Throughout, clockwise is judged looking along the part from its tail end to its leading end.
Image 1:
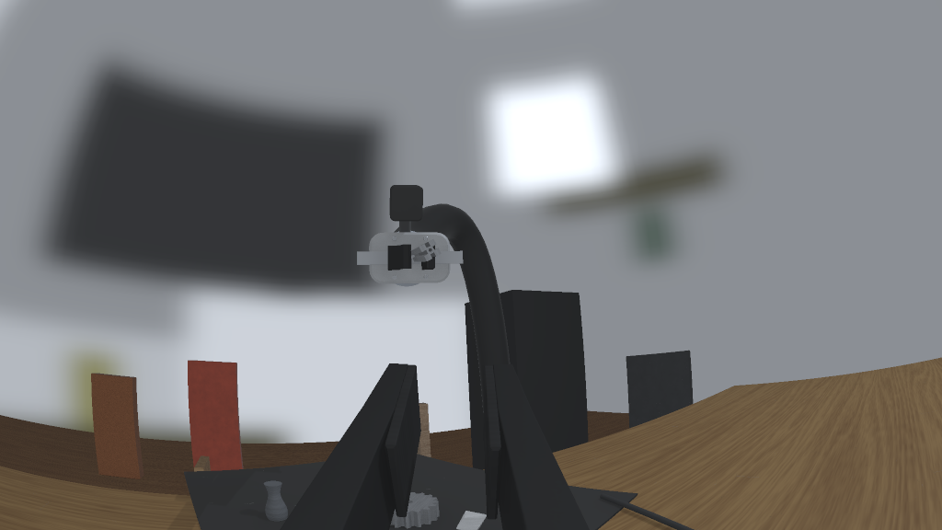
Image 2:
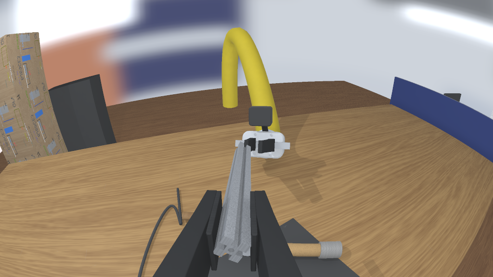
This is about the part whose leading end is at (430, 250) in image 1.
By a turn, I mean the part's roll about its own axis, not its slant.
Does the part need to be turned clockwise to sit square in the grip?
no
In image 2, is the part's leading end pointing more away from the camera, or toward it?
away
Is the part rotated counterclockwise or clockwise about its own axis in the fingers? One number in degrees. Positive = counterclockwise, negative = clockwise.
-28
